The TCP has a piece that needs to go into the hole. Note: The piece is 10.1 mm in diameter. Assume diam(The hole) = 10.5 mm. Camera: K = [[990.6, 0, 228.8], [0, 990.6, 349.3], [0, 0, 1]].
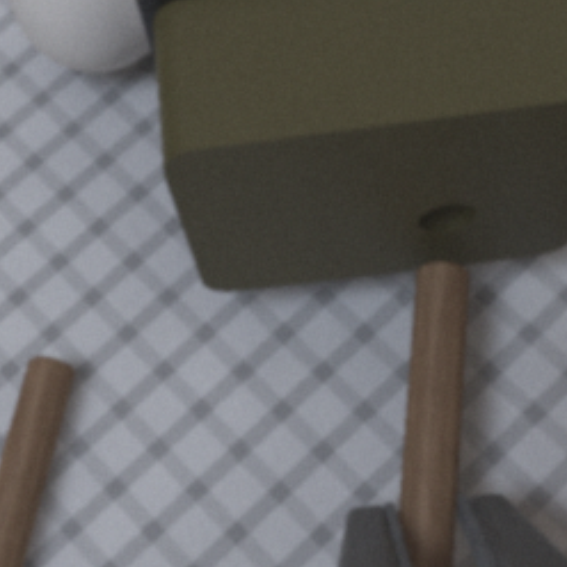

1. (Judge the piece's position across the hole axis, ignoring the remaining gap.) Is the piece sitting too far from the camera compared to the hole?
Yes
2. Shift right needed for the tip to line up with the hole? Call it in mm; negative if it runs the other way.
2.2
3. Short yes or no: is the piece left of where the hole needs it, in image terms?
Yes
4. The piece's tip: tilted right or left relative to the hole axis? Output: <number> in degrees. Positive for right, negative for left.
12
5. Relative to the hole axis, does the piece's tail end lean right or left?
left
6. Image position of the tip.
[443, 269]
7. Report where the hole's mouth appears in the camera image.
[447, 218]
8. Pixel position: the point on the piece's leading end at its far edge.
[444, 277]
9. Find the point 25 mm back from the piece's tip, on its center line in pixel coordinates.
[435, 394]
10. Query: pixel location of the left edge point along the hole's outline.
[417, 224]
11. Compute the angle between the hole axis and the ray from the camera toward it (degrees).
65
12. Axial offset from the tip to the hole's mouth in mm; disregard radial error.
2.6 mm
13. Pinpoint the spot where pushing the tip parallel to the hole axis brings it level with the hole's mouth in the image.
[441, 257]
